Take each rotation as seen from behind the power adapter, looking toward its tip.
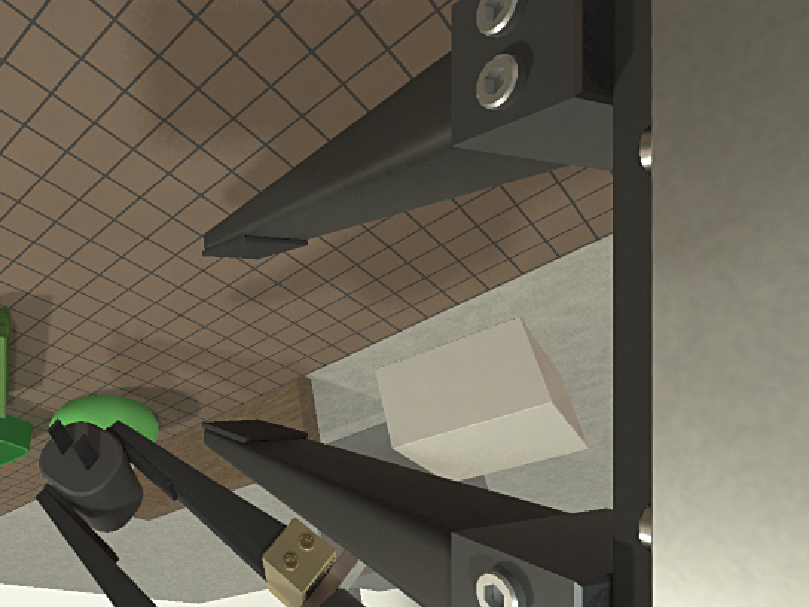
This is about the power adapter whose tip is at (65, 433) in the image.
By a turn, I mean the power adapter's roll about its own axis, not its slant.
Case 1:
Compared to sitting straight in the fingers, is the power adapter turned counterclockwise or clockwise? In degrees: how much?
clockwise, 9.5°
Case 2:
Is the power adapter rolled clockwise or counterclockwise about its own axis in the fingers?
clockwise
